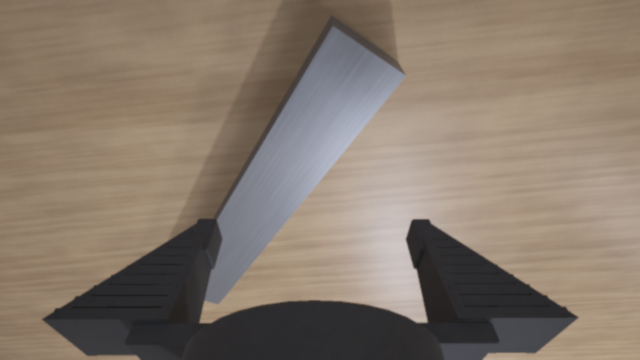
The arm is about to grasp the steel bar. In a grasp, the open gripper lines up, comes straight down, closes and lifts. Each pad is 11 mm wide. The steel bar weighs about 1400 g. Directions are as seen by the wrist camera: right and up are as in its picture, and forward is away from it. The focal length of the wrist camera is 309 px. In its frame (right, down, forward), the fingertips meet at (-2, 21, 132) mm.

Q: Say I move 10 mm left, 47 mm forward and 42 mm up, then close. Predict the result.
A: It swings in the fingers, since they grip too far from its center of mass.

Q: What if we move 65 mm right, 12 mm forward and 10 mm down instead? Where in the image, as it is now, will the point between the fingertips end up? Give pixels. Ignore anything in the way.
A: (453, 246)

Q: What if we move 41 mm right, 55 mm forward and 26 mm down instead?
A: (384, 257)

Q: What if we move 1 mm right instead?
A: (317, 229)

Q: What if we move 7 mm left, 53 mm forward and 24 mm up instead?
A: (303, 174)

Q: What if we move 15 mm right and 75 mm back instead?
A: (388, 295)

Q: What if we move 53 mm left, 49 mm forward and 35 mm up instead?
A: (224, 156)

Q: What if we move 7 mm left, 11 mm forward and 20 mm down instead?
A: (299, 268)

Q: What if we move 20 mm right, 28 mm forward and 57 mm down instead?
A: (353, 331)
